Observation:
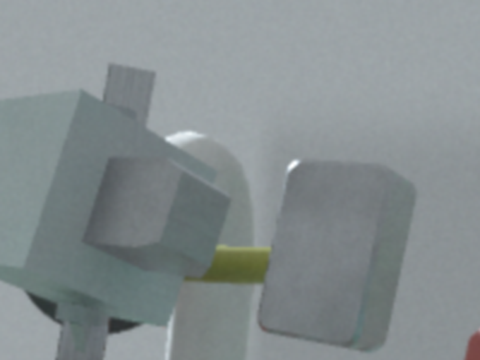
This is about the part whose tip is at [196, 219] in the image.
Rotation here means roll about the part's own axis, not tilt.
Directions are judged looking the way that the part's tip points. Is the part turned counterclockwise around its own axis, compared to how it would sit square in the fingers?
Yes
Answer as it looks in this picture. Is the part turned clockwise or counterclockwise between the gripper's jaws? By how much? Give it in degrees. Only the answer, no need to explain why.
9.3° clockwise
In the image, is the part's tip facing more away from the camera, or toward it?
Toward
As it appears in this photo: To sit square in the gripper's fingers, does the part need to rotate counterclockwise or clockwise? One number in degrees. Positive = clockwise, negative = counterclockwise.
-9.3
